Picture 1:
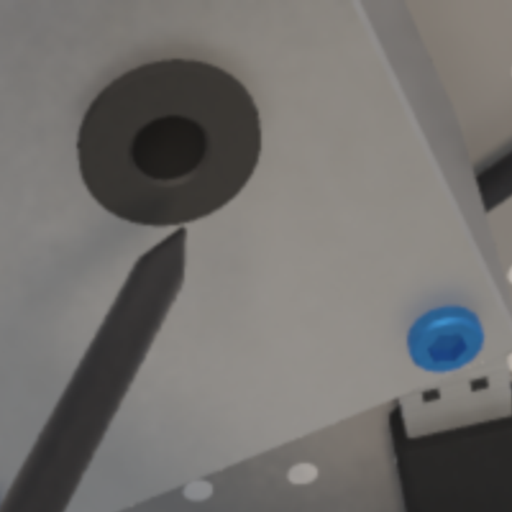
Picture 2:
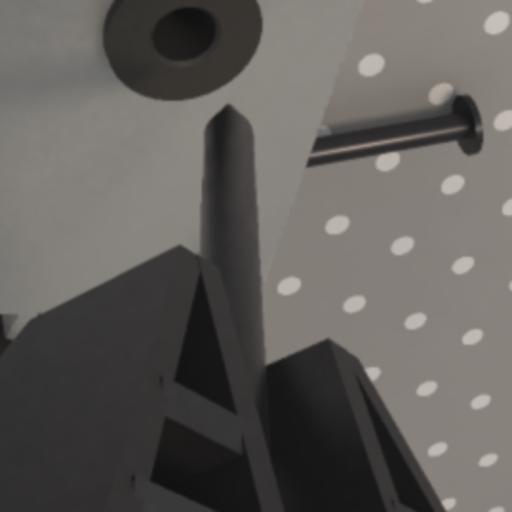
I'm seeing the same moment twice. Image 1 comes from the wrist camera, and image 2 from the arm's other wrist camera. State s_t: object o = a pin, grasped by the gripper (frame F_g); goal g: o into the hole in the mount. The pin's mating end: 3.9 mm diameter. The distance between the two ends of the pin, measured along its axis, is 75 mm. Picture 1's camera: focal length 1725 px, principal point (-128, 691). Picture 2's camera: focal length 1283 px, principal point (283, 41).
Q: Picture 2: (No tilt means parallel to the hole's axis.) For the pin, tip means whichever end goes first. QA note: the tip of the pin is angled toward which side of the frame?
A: Right

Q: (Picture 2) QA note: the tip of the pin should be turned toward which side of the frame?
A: Left
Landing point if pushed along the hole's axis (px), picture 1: (171, 138)

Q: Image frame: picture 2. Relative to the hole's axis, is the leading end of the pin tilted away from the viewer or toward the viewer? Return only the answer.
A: Away

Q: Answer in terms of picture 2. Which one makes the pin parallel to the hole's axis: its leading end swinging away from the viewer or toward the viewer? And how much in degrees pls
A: 20.4° toward
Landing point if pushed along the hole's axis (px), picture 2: (195, 28)
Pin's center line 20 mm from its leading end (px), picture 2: (229, 217)
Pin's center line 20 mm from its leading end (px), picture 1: (93, 395)
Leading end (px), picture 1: (182, 230)
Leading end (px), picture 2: (228, 106)

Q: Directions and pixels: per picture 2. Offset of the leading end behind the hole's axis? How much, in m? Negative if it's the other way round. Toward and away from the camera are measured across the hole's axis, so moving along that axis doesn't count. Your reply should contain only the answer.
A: -0.0005
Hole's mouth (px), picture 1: (169, 151)
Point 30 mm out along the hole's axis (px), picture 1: (200, 412)
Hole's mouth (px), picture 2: (185, 37)

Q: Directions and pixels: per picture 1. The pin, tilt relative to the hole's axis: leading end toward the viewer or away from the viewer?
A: Away

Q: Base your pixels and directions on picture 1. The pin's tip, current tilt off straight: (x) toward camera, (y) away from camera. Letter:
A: y
